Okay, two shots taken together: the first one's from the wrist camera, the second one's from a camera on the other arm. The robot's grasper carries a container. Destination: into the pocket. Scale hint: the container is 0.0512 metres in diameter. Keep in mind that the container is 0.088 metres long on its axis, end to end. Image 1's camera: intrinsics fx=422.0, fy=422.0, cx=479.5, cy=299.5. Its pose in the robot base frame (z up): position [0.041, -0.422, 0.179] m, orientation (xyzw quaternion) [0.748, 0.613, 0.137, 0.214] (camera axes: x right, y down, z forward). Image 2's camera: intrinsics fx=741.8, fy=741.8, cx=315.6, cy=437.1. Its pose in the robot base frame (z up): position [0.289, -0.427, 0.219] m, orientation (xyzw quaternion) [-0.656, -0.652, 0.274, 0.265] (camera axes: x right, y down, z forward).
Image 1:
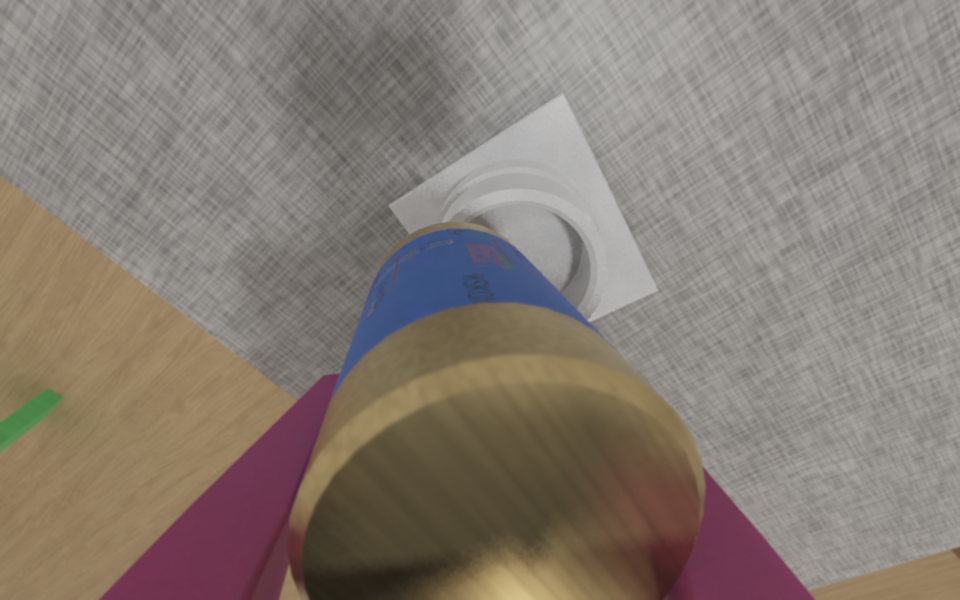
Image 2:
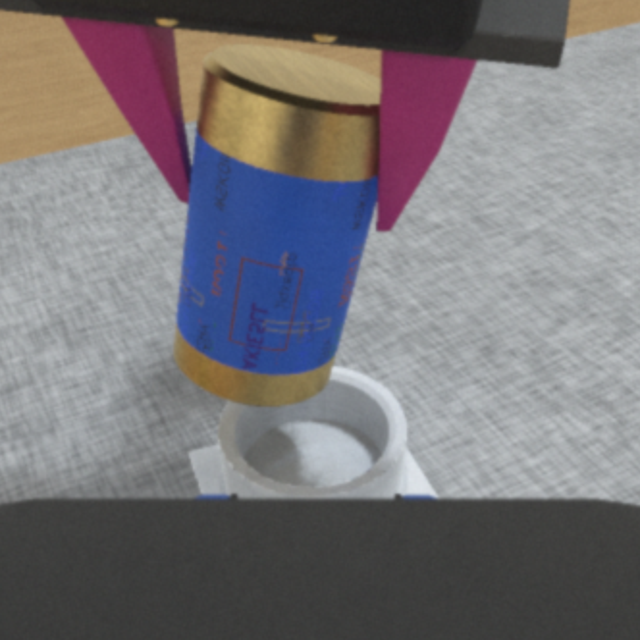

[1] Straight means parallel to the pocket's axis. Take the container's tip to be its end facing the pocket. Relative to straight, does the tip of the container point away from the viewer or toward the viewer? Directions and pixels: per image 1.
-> away
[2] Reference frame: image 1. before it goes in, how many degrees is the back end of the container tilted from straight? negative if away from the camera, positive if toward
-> +10°
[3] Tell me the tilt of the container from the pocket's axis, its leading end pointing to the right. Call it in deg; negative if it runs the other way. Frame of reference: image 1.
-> -10
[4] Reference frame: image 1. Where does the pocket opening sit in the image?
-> (516, 278)
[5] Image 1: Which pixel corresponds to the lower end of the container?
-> (454, 302)
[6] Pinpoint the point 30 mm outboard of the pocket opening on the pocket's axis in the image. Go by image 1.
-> (518, 323)
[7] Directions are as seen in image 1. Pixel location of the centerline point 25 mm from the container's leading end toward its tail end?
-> (462, 335)
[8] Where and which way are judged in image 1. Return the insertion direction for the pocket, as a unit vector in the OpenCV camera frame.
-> [0.06, -0.49, 0.87]
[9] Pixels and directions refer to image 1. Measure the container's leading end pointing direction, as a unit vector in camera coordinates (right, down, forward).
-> [-0.13, -0.33, 0.93]
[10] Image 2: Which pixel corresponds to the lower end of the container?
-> (252, 362)
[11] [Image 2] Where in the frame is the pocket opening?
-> (312, 424)
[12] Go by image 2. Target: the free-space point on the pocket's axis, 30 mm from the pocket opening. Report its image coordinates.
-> (310, 355)
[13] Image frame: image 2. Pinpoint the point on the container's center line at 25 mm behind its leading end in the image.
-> (264, 294)
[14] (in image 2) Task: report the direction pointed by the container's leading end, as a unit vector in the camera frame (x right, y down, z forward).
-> [-0.20, 0.77, 0.60]
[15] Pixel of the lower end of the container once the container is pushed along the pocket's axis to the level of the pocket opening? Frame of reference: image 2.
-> (257, 412)
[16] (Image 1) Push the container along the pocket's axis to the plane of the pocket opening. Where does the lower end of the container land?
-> (461, 272)
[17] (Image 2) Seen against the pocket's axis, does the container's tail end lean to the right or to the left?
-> Right
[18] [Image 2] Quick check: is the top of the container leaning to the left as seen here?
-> No.
